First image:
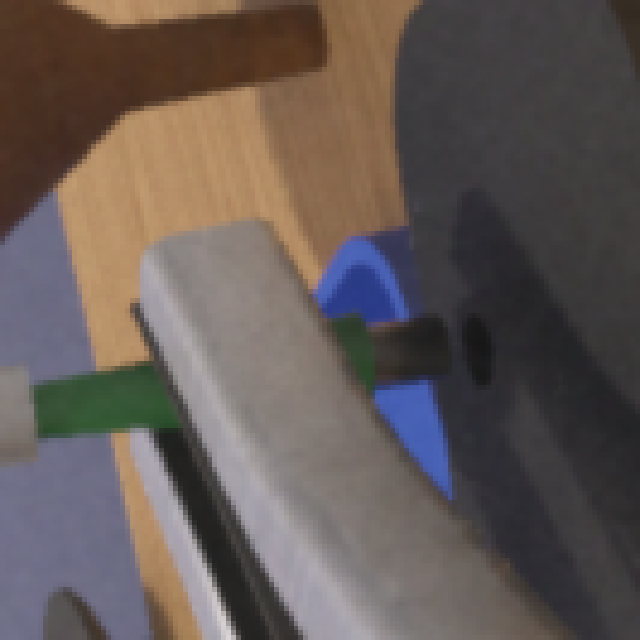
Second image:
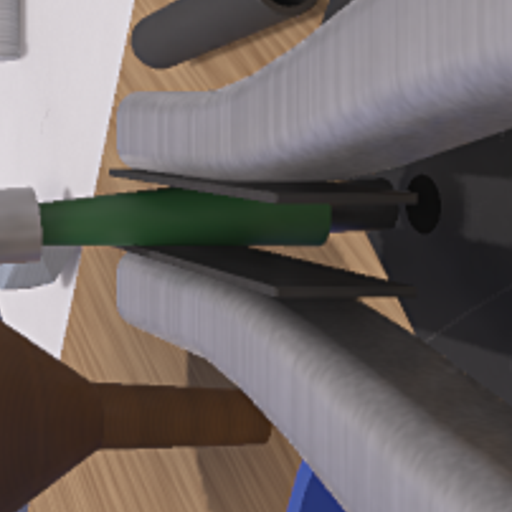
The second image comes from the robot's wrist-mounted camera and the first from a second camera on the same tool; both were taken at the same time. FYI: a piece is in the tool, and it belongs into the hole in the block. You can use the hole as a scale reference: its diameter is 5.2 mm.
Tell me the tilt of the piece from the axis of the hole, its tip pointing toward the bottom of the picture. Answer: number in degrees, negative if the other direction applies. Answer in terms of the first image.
2

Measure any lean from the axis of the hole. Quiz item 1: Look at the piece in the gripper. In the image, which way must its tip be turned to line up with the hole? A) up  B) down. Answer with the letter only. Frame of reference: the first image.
A

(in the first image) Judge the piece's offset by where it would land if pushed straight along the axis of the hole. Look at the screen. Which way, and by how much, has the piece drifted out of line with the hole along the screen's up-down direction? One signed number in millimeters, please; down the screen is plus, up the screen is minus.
-0.8 mm

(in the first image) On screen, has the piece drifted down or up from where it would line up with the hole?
Up

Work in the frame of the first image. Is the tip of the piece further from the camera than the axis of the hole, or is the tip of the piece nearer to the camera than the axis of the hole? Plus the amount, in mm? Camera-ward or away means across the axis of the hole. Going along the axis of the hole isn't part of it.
0.8 mm further

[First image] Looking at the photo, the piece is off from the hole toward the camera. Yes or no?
No

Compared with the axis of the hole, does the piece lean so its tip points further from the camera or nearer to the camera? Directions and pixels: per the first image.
nearer

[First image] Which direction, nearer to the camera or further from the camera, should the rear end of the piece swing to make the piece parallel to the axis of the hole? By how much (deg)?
8° nearer
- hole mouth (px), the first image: (478, 350)
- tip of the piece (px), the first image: (442, 346)
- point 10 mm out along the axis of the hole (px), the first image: (349, 378)
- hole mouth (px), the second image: (422, 204)
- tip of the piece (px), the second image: (387, 203)
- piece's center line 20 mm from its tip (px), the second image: (145, 217)
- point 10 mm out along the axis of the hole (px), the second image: (303, 204)
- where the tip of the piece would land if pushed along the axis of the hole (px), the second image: (414, 203)
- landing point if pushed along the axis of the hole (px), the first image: (471, 339)
